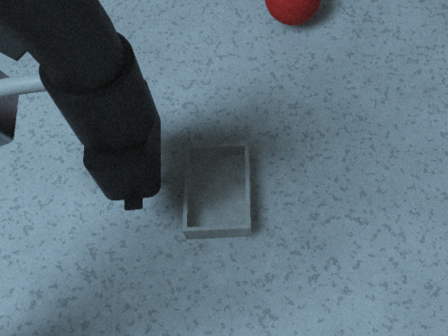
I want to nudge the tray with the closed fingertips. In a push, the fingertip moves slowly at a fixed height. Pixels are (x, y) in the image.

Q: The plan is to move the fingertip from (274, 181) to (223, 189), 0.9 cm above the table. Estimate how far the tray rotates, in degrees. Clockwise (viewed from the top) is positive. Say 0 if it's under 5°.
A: 0
